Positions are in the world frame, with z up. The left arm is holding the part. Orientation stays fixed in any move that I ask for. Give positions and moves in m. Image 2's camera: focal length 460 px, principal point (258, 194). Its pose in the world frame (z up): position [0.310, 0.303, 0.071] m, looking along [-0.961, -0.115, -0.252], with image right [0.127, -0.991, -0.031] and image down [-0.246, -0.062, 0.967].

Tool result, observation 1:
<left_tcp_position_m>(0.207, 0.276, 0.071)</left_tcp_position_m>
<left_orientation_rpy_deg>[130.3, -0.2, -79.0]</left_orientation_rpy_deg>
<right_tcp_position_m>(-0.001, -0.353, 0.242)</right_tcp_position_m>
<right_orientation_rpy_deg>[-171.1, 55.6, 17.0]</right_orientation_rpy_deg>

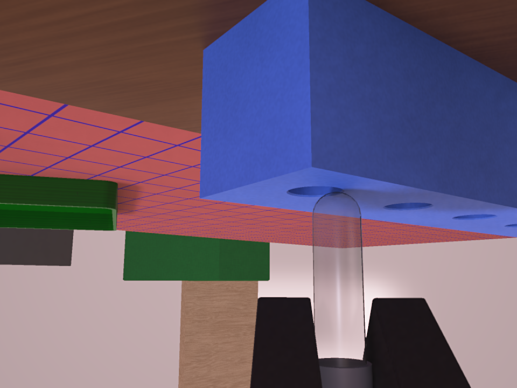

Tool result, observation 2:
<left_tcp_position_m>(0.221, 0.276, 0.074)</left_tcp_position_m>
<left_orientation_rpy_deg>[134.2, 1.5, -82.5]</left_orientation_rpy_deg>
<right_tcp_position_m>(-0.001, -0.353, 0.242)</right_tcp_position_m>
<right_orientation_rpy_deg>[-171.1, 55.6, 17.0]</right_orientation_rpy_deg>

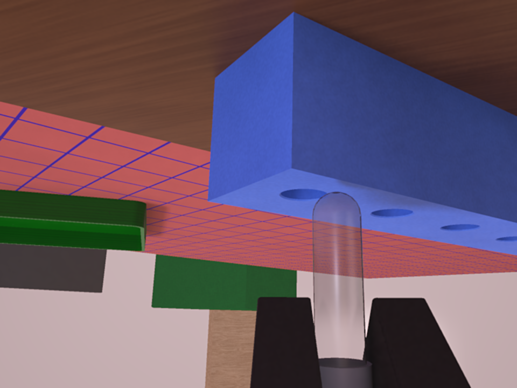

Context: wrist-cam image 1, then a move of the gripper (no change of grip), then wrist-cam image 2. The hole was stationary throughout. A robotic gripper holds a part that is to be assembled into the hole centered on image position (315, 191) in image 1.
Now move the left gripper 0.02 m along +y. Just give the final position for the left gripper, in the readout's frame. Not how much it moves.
(0.221, 0.296, 0.074)
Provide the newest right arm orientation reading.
[-171.1, 55.6, 17.0]
